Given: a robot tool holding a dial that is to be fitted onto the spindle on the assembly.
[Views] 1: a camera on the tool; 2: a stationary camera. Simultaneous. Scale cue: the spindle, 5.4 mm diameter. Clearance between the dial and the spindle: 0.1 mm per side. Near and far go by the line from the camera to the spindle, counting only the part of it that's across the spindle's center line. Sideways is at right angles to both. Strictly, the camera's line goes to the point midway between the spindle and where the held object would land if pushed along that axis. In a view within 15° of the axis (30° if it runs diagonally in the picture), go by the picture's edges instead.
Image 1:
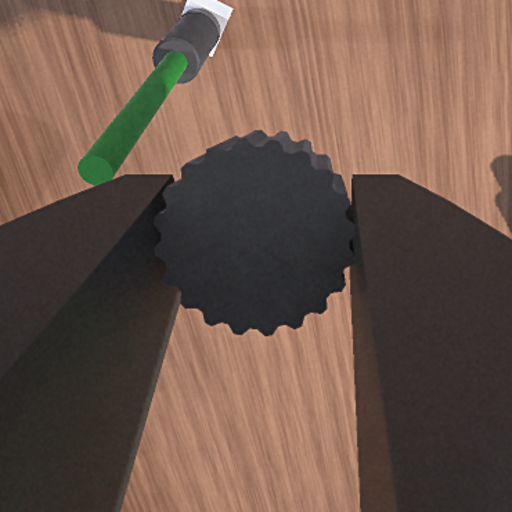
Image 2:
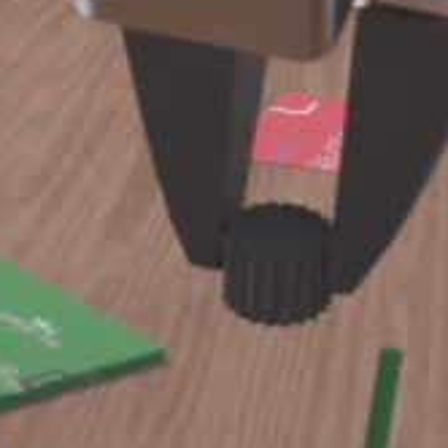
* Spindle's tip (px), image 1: (95, 171)
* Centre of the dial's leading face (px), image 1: (268, 210)
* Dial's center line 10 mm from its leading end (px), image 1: (262, 225)
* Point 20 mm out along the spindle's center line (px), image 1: (39, 247)
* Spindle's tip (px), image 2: (391, 350)
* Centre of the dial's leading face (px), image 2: (277, 296)
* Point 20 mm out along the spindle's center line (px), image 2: (405, 265)
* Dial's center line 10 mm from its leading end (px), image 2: (278, 259)
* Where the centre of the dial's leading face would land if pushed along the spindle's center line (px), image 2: (273, 323)
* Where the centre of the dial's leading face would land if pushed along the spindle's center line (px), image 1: (272, 188)
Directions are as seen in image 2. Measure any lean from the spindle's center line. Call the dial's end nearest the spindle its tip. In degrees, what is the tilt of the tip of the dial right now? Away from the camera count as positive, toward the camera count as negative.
+21°
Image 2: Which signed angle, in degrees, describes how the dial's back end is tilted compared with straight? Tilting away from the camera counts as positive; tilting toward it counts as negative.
-21°
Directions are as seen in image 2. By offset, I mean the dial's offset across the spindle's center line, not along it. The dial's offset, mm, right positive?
-26.5 mm
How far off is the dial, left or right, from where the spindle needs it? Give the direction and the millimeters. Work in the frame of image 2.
26.5 mm left
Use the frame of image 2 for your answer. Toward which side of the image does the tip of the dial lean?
Right
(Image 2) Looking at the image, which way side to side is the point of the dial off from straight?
Right
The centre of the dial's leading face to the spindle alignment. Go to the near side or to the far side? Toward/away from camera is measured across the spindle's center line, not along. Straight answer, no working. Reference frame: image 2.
Near side
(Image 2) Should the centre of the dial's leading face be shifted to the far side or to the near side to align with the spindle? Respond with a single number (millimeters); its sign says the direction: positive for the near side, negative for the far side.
7.7
